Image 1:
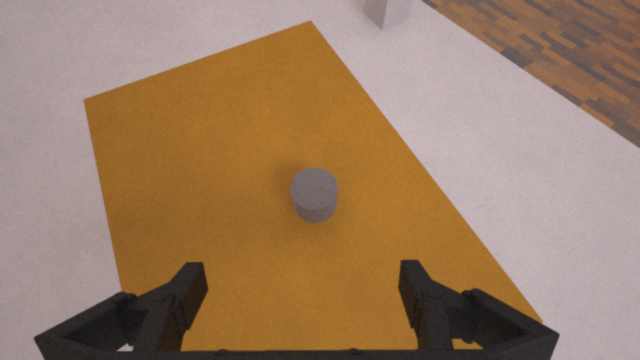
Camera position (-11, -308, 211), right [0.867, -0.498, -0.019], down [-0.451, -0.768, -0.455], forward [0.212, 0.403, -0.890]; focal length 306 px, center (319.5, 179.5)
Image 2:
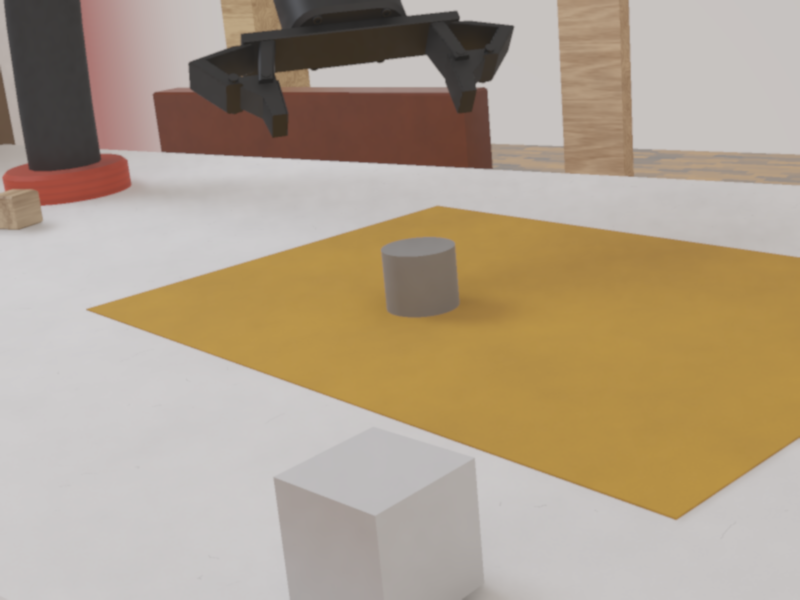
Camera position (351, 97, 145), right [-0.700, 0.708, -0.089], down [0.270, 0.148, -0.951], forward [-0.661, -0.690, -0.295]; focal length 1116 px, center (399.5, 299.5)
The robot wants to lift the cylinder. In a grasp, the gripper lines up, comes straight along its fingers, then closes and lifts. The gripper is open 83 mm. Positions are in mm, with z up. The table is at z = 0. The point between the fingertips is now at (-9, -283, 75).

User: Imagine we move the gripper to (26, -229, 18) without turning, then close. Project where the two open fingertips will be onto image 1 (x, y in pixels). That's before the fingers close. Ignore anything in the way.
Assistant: (255, 195) and (375, 193)

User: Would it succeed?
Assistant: Yes.
